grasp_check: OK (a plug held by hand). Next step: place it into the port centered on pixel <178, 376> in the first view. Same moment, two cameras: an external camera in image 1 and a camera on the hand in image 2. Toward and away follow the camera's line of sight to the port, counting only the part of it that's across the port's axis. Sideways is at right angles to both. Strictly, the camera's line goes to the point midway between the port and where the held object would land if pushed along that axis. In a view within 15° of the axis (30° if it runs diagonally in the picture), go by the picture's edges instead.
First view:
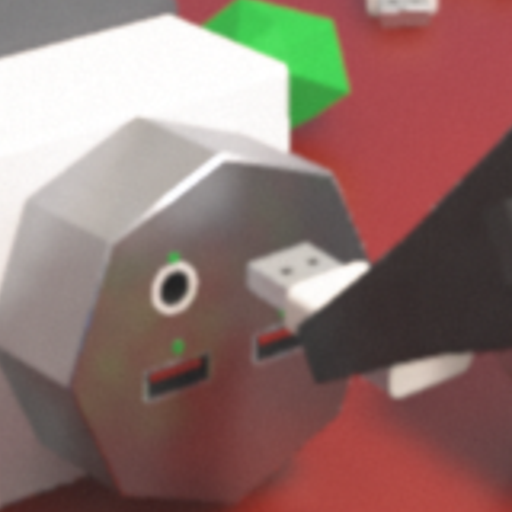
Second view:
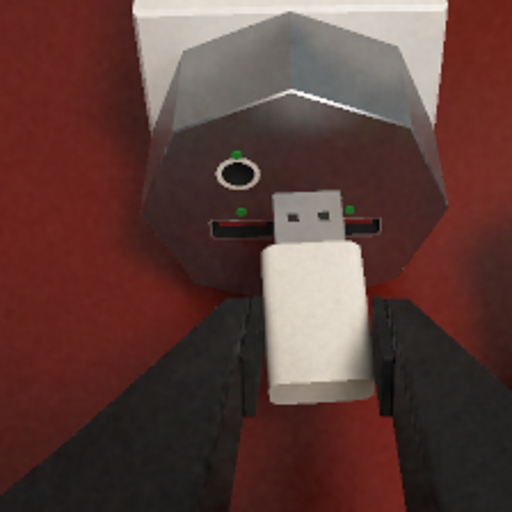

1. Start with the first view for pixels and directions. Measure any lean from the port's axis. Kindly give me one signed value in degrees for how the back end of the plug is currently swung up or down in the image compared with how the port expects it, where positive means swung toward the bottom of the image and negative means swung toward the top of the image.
+3.7°

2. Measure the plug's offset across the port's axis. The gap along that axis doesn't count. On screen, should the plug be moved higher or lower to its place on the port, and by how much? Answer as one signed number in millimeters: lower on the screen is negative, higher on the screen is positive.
-22.8 mm

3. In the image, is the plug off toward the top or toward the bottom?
Top

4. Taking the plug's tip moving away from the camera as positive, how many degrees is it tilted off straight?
-5.7°

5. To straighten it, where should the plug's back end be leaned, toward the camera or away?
It should be leaned toward the camera.
